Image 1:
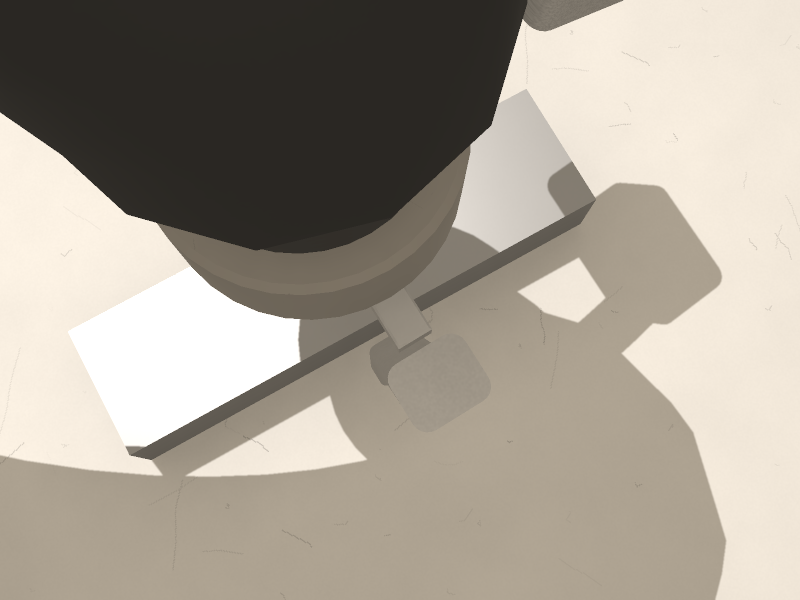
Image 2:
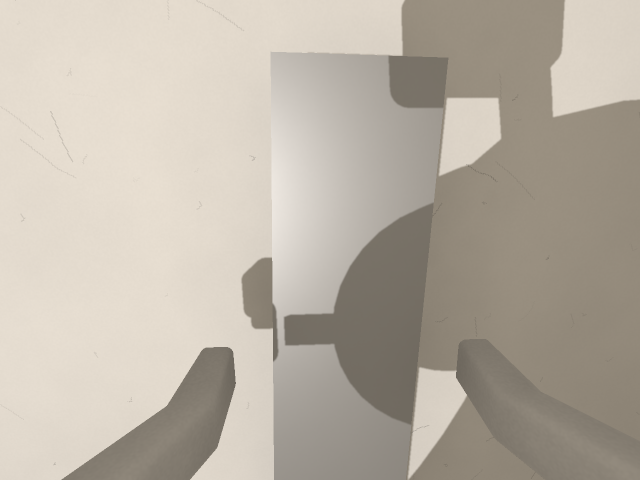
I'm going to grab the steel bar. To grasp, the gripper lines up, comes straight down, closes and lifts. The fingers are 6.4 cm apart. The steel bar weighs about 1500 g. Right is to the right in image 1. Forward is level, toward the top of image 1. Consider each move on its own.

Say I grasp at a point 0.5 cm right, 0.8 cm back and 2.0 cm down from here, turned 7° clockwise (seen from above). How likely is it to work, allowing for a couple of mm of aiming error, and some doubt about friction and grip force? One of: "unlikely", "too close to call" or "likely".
too close to call

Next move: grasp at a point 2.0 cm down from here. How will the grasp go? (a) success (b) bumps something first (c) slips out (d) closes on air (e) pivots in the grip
a

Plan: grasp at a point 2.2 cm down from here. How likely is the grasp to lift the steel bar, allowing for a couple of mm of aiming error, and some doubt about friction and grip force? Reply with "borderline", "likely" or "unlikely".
likely

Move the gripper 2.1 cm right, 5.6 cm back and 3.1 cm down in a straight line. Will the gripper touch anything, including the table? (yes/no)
yes
